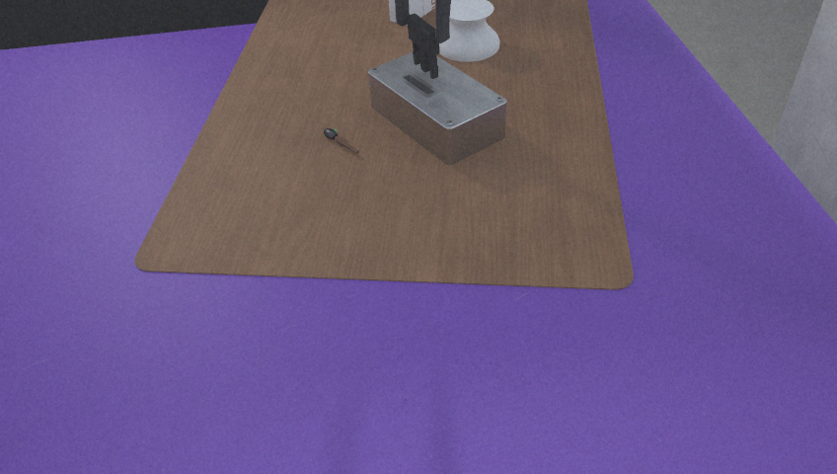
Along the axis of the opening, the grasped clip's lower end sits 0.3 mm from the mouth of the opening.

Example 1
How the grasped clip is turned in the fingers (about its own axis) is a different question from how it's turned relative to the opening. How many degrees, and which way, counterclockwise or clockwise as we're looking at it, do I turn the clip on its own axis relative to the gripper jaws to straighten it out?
15 degrees counterclockwise
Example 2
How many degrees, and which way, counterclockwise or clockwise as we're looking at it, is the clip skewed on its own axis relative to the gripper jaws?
15 degrees clockwise
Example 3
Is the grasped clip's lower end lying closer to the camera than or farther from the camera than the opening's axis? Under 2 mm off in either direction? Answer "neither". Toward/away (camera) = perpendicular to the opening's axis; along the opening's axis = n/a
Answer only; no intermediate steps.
farther
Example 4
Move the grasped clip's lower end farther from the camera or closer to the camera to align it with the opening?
closer
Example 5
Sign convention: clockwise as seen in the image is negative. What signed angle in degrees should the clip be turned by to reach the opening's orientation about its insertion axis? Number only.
7
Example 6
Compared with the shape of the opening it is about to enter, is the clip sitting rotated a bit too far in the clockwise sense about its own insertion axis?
Yes
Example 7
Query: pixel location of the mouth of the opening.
[418, 84]
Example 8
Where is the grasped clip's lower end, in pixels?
[426, 70]
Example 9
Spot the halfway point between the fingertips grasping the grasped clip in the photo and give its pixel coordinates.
[422, 32]
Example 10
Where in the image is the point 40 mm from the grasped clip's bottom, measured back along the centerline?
[422, 25]
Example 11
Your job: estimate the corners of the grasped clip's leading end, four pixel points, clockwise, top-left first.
[413, 63], [420, 61], [438, 76], [432, 79]
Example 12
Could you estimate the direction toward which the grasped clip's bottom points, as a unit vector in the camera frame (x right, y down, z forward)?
[0.08, 0.71, 0.70]
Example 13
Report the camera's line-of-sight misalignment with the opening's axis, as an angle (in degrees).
58°
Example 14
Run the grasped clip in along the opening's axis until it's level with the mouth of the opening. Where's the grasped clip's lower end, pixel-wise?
[426, 70]
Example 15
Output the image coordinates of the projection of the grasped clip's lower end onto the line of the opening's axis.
[418, 84]
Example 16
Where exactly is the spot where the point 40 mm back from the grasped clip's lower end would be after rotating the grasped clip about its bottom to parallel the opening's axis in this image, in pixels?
[424, 24]
